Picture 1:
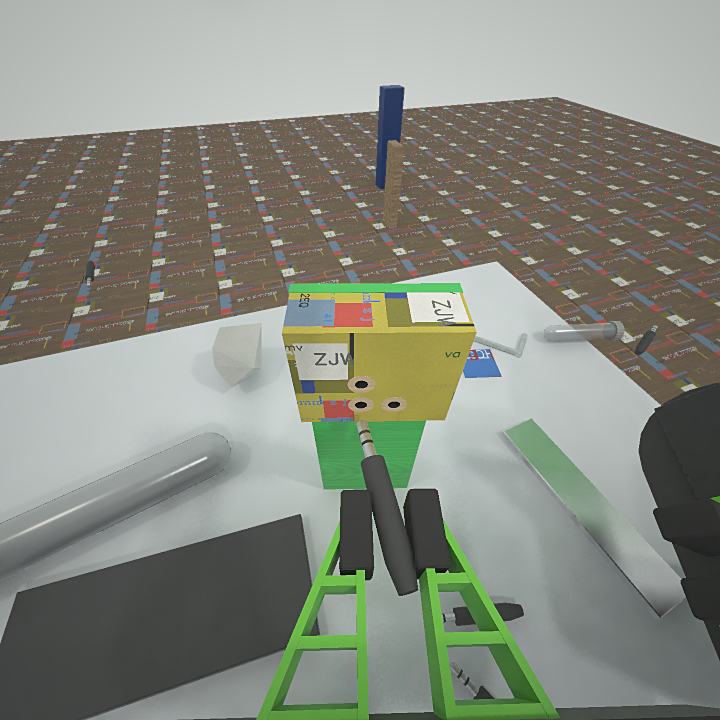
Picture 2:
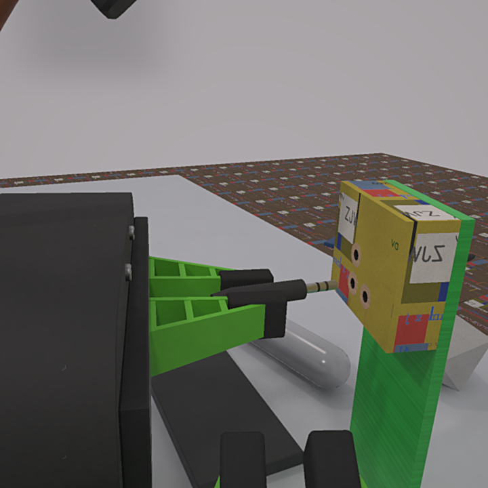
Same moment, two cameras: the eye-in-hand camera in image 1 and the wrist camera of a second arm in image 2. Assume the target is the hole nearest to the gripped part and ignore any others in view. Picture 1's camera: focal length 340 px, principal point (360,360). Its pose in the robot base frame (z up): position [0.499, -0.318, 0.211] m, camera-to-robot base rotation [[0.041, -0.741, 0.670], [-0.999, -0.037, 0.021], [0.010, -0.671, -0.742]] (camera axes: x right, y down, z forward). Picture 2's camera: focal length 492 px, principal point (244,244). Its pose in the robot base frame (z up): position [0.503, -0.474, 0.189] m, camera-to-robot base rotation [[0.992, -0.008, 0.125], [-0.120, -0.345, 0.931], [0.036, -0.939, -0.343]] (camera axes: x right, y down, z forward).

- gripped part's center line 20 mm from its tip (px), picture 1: (377,480)
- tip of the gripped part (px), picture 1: (361,421)
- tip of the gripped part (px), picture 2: (336,284)
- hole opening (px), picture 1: (361,405)
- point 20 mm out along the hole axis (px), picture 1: (362,461)

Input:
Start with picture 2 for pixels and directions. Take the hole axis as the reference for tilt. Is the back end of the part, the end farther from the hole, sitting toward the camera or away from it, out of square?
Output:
Toward the camera

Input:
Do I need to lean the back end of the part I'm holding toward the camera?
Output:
No.
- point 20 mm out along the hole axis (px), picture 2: (299,285)

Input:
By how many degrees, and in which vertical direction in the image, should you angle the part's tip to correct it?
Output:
4° down

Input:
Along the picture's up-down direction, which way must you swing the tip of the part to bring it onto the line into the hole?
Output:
Downward
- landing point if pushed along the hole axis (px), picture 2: (352,283)
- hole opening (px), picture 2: (352,283)
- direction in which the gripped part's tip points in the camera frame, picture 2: [0.92, -0.08, 0.37]
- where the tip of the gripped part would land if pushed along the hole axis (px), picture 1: (361,405)
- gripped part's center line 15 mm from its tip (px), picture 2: (299,289)
